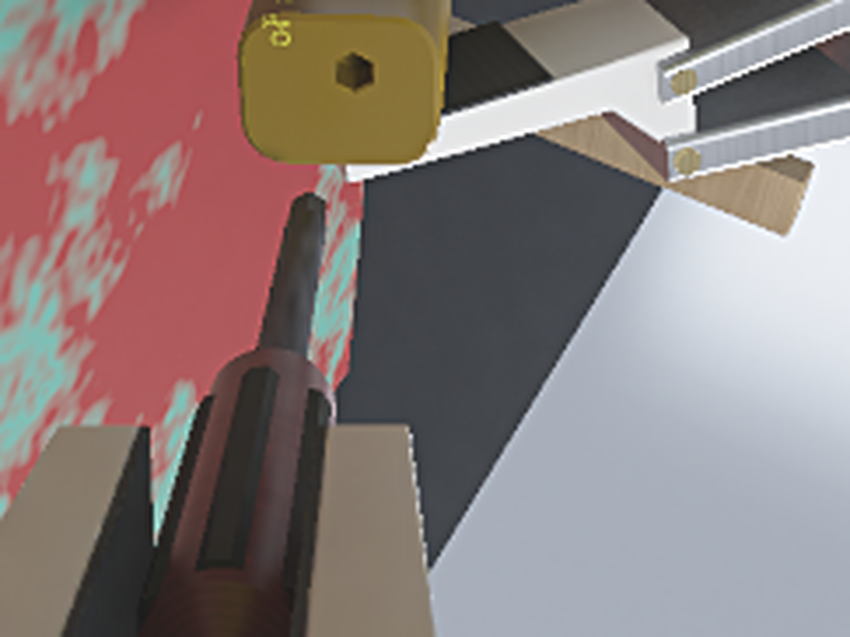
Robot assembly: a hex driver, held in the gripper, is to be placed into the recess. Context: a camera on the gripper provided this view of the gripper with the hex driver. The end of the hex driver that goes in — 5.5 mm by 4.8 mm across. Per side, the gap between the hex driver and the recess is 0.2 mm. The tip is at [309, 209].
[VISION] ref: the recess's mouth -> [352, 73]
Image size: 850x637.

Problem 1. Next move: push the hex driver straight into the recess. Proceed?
Not yet. Tilt the hex driver's back end 16° further from the camera, pivoting on its tip. Twist it 4° anticlockwise, as seen from its back end. Move the hex driver 0.0021 m to the right and 0.0159 m nearer to the camera. Then slide it straight in.
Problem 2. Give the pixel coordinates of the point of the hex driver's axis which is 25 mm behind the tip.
[299, 262]
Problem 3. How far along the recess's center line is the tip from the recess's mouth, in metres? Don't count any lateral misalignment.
0.0116 m
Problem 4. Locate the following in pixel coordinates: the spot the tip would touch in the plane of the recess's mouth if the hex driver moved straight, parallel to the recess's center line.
[318, 168]
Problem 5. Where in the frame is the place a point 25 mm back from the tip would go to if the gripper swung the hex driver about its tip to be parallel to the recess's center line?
[287, 311]
